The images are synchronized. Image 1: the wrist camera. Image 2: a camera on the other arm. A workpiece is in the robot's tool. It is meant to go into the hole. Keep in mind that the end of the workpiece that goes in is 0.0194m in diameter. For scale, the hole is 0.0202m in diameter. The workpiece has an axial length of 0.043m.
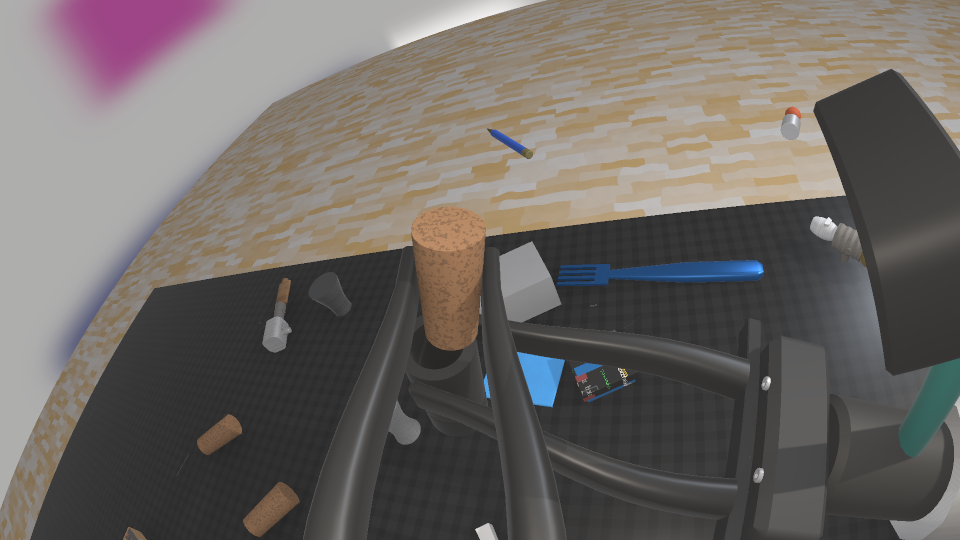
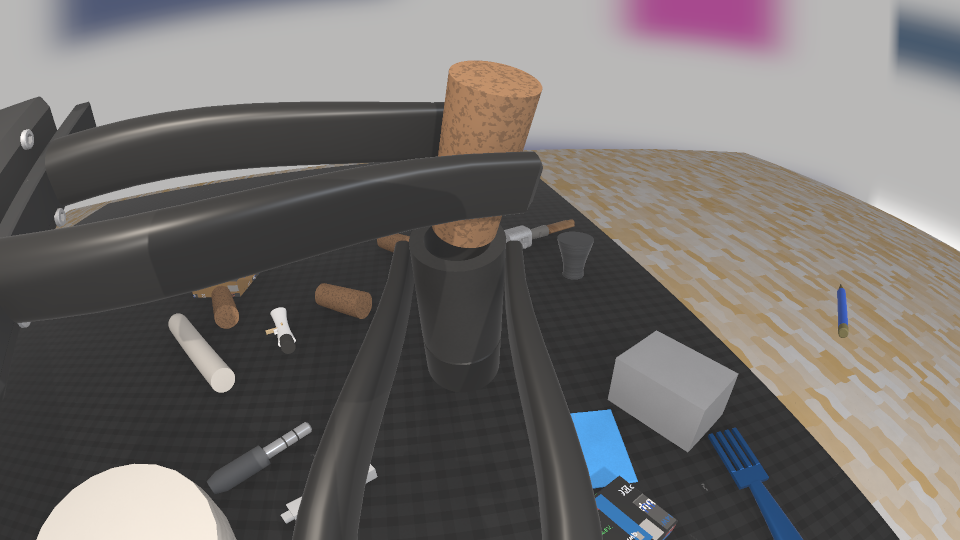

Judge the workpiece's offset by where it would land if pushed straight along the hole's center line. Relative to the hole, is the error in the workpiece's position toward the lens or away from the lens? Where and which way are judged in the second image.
Toward the lens
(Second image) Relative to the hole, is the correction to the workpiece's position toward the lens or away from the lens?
Away from the lens
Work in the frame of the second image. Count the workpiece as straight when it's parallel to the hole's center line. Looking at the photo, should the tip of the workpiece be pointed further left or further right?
It should be pointed further right.
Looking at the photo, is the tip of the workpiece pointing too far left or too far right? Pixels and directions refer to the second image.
It's pointing too far left.
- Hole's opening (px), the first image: (436, 344)
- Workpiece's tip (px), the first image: (451, 329)
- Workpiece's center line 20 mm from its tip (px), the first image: (449, 287)
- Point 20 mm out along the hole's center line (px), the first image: (426, 313)
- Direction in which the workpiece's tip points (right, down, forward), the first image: [-0.03, 0.74, 0.67]
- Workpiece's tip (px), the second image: (464, 225)
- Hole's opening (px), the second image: (457, 238)
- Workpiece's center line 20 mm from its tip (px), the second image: (477, 163)
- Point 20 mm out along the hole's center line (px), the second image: (455, 180)
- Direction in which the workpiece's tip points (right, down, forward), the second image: [-0.18, 0.68, 0.71]
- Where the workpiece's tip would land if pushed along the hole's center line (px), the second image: (465, 252)
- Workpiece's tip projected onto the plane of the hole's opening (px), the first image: (455, 343)
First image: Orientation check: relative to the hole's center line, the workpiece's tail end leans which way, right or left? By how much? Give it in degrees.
Right, 8.4°
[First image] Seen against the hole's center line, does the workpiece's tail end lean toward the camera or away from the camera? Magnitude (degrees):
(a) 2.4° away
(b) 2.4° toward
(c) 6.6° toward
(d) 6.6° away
d
